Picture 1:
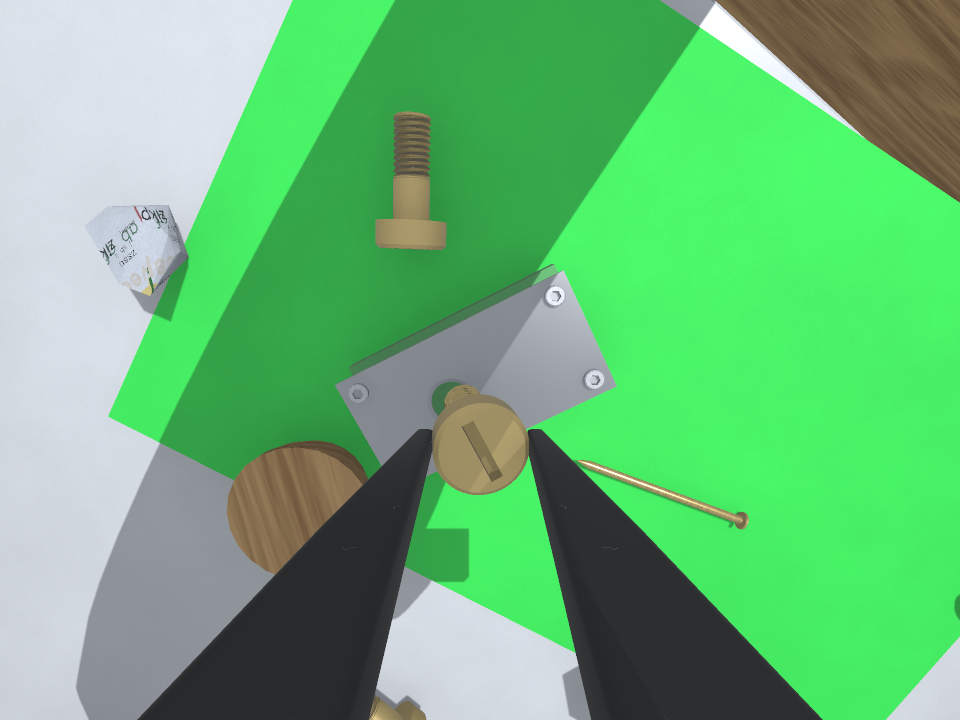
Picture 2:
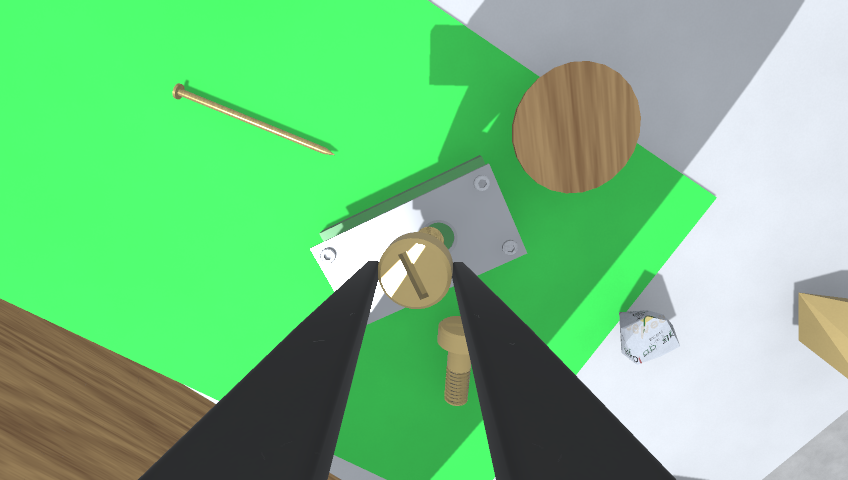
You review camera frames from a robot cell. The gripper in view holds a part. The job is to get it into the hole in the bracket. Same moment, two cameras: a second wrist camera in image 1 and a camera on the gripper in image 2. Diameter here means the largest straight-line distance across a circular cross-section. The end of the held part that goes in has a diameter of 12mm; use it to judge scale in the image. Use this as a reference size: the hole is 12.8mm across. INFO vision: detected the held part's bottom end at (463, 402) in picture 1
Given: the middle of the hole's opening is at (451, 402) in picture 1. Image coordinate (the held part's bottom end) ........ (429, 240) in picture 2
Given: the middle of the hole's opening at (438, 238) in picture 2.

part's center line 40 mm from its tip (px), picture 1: (482, 451)
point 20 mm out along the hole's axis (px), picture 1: (447, 423)
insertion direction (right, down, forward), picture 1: [0.00, -0.20, 0.98]
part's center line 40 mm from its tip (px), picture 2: (413, 275)
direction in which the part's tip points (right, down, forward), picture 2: [0.13, -0.26, 0.96]
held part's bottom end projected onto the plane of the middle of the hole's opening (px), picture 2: (429, 239)
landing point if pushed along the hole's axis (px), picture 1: (463, 400)

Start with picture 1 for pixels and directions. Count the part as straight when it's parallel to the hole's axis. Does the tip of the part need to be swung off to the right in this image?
Yes.

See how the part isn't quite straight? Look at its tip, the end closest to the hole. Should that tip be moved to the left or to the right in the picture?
Right

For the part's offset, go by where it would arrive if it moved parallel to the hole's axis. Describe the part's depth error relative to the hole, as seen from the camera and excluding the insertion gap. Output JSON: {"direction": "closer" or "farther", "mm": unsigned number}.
{"direction": "closer", "mm": 1.0}

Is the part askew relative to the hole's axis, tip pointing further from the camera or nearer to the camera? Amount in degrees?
further, 1°

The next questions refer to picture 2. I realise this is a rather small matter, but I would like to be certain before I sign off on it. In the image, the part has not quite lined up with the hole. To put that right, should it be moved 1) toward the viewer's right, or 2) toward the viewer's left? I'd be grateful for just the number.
1

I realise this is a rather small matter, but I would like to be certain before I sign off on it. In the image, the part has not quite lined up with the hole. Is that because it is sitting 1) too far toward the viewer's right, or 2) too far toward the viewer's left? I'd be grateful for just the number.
2

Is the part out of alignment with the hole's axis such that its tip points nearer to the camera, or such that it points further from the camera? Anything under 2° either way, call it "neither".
neither

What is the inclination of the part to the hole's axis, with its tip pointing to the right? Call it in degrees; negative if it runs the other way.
8

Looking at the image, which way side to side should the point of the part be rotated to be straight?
Left
